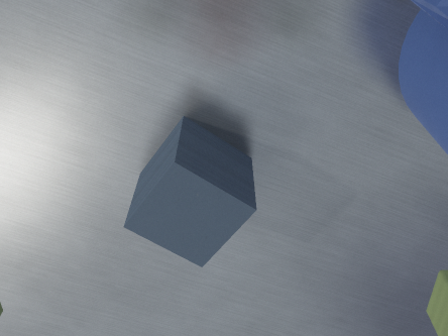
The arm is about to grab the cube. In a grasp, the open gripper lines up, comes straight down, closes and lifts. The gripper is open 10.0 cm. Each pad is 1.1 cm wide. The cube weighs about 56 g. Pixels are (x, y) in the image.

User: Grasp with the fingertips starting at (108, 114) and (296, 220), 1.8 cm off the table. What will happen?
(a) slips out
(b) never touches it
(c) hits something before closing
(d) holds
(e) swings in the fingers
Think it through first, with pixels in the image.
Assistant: Way in: clear.
The fingers overlap it by 2.1 cm from their tips.
Width at the pads: 3.9 cm
Once gripped, the pads press on it head-on.
Weight: about 56 g
Center of mass: (192, 189), 1.2 cm horizontally from the middle of where it's gripped
The pads can hold that.
Answer: d
